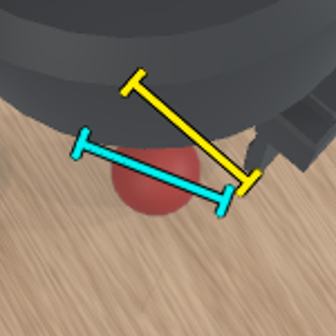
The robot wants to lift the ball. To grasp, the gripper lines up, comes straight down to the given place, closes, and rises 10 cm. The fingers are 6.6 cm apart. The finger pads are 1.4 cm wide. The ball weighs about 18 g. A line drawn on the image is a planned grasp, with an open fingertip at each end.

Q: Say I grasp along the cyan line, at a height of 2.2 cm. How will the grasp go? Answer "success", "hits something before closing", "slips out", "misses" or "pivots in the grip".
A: success
